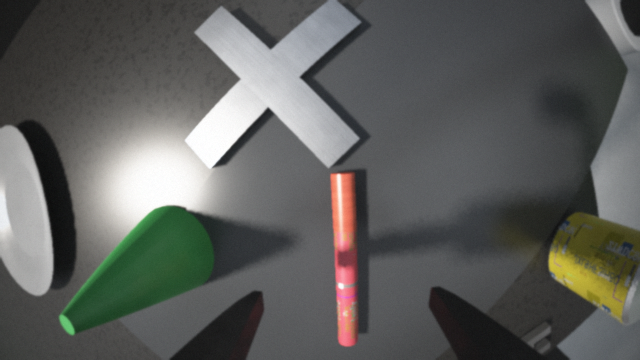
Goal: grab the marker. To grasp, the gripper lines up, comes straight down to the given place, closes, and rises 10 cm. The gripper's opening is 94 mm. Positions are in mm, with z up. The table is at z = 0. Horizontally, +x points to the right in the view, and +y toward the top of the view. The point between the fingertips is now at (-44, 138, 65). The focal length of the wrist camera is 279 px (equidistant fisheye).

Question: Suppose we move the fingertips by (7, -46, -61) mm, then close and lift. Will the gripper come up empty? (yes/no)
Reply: no

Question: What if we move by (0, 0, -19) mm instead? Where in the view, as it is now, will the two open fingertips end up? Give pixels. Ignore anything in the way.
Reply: (269, 285) and (420, 281)

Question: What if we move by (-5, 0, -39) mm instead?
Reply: (268, 271) and (404, 269)
